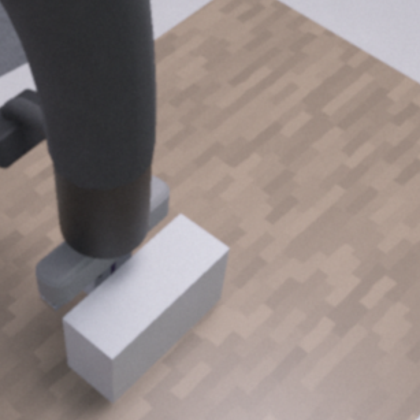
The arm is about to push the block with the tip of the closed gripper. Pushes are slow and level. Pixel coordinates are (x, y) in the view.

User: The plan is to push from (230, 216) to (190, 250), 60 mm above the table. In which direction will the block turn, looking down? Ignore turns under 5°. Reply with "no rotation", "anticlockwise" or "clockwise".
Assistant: no rotation
